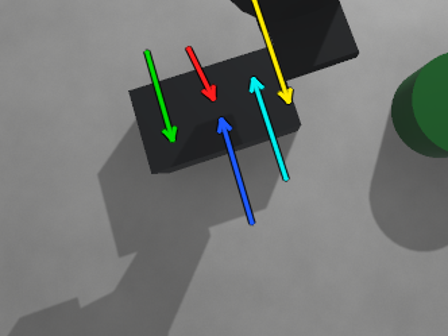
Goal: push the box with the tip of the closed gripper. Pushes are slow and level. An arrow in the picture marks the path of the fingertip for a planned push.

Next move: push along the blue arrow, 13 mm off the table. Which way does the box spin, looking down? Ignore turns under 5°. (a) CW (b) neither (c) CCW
b
